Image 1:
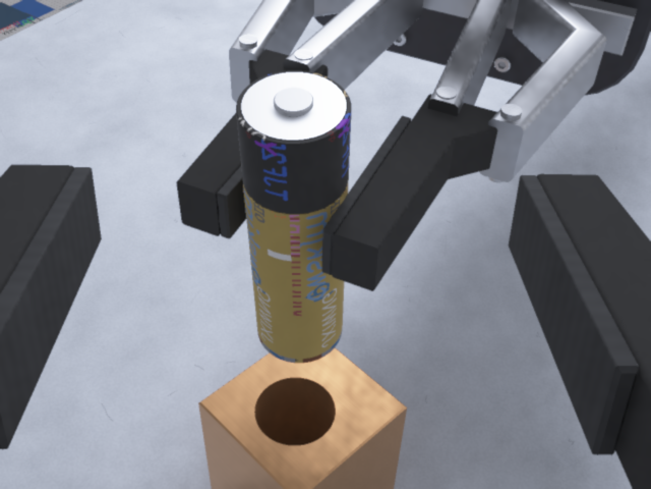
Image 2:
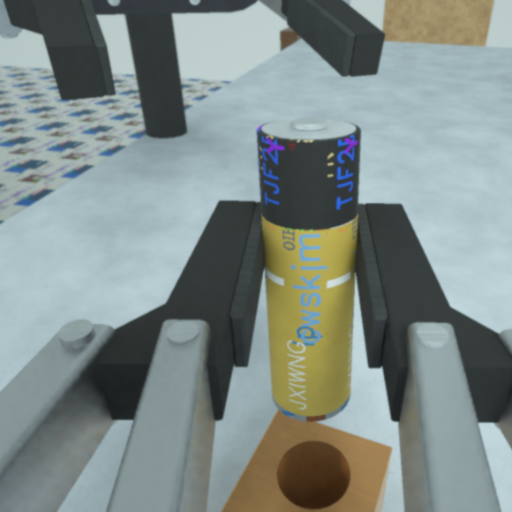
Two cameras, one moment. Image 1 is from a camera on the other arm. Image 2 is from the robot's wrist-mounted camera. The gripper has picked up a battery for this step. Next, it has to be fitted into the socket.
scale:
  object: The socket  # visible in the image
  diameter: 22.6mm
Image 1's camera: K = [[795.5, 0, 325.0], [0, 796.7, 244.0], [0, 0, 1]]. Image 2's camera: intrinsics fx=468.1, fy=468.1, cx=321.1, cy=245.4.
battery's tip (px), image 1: (299,327)
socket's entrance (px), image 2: (313,472)

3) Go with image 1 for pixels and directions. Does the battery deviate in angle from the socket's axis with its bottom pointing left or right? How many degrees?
right, 1°

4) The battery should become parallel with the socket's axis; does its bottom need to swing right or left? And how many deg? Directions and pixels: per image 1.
left, 1°
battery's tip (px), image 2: (311,392)
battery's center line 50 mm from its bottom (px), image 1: (295,183)
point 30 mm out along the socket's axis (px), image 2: (315,406)
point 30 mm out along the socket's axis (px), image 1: (294,342)
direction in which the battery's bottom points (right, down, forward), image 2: [0.00, 0.90, 0.44]
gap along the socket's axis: 35.9 mm
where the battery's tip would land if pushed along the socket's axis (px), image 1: (299,411)

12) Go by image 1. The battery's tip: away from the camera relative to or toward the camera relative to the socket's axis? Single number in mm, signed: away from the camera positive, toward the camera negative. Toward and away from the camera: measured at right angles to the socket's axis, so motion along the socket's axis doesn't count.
-0.3

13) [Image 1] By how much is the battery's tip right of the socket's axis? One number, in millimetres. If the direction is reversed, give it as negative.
1.3

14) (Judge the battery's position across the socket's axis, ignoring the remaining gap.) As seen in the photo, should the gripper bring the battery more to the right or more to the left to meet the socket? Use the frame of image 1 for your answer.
It should bring it more to the left.
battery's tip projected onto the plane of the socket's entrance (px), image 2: (309,473)
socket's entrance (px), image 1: (295,410)
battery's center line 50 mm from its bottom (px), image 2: (309,219)

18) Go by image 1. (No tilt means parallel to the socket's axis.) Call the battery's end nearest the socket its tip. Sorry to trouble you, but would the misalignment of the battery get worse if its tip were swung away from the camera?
Yes

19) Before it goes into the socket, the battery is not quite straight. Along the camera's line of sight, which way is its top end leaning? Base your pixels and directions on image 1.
Toward the camera
